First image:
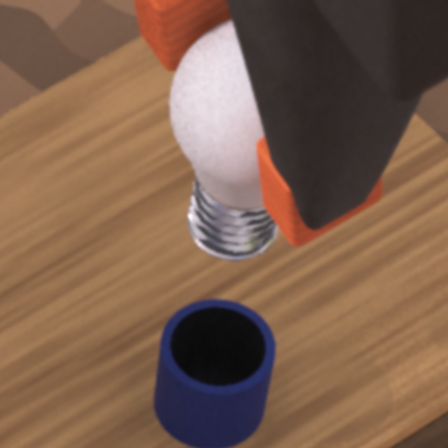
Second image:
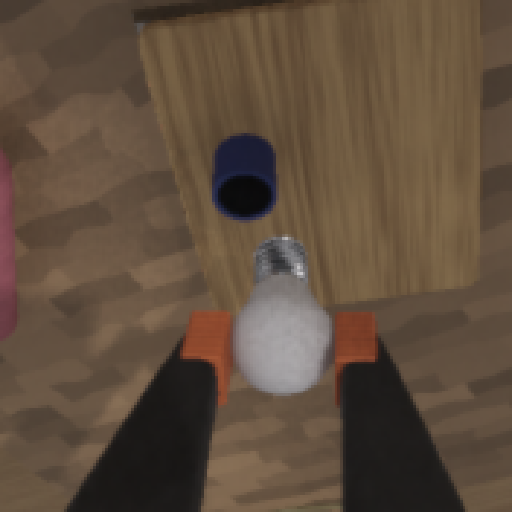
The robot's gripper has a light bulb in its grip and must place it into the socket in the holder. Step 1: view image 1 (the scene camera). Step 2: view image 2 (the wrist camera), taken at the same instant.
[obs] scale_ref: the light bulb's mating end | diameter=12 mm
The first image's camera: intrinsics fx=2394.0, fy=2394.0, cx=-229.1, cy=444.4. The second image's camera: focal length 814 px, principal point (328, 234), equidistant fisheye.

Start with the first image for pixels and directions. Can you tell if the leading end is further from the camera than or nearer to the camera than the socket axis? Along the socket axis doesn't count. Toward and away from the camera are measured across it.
Further
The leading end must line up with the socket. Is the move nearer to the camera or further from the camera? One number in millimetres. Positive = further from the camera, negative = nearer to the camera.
-9.4
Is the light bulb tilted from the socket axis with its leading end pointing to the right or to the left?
Left
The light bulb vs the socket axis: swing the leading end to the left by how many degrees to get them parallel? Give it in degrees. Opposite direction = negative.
-2.0
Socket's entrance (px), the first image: (217, 346)
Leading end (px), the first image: (231, 226)
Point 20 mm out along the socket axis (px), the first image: (231, 259)
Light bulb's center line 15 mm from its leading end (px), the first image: (246, 155)
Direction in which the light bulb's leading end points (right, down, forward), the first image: [0.04, 0.52, 0.85]
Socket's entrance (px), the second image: (244, 196)
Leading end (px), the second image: (280, 253)
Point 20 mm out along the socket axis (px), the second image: (244, 255)
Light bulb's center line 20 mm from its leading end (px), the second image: (282, 322)
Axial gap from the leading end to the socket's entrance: 14.2 mm
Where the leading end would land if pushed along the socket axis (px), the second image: (279, 212)
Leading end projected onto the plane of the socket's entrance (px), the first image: (221, 288)
